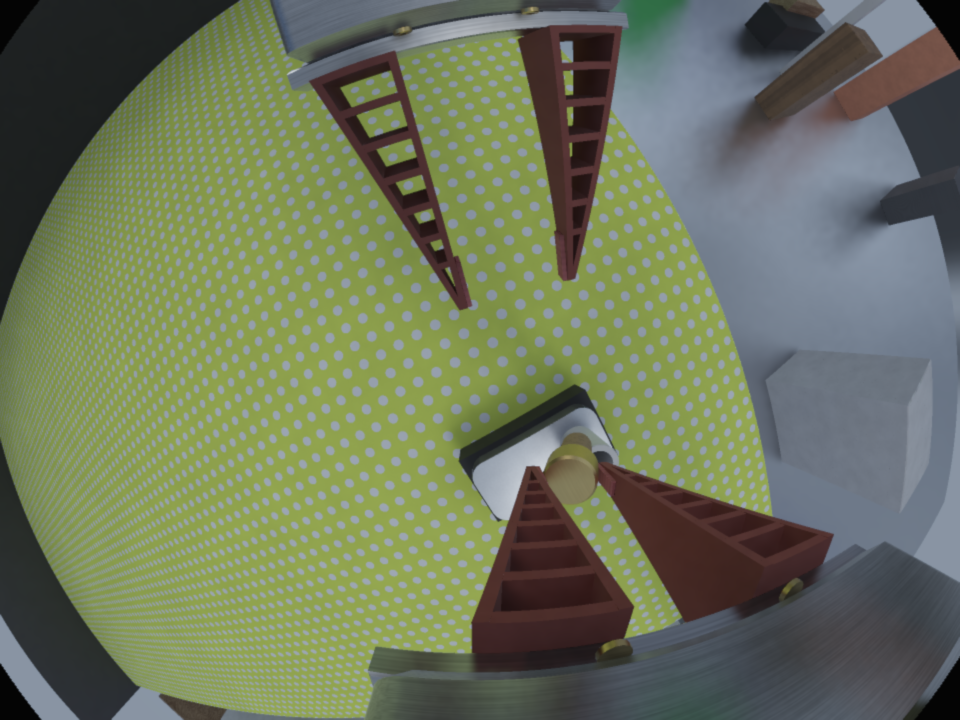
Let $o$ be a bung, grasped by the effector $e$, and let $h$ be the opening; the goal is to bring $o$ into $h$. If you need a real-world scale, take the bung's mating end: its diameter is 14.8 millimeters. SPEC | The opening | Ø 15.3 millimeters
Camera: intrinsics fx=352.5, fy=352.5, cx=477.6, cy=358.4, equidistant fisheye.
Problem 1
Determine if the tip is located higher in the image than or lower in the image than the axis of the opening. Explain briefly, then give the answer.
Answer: Tip at [576, 446], opening at [598, 465]
Gap along the axis ≈ 3.8 mm
Pushed straight in, it lands at [574, 443]
Its miss has a component of 23.7 px up in the image
Scale that way ≈ 2.02 px/mm
Offset = 23.7 / 2.02 = 11.7 mm
Answer: higher
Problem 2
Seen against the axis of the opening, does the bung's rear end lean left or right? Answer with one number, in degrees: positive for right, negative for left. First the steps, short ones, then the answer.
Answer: Tip at [576, 446]
30 mm back along its center line: [570, 476]
If it were straight, that would be at [598, 470]
The difference has a component of 25.8 px left
At about 2.57 px/mm, that's 25.8 / 2.57 = 10.0 mm
Its rear end leans asin(10.0 / 30) = 19° that way, so its tip points right
Answer: -19
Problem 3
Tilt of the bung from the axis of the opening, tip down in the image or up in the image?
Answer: up
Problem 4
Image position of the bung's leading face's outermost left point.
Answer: [562, 444]
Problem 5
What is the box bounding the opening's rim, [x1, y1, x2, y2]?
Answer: [583, 450, 613, 480]
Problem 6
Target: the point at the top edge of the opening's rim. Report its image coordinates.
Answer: [599, 450]
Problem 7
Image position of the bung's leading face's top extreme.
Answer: [577, 432]
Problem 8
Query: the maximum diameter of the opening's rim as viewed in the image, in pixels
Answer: 32 px
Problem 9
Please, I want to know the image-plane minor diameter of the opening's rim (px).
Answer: 27 px
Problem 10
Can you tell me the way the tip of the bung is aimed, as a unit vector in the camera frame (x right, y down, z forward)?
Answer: [0.33, -0.15, 0.93]
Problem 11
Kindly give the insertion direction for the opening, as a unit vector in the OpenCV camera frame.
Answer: [0.00, -0.06, 1.00]
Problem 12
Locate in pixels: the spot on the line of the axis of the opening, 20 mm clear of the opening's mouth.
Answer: [613, 481]
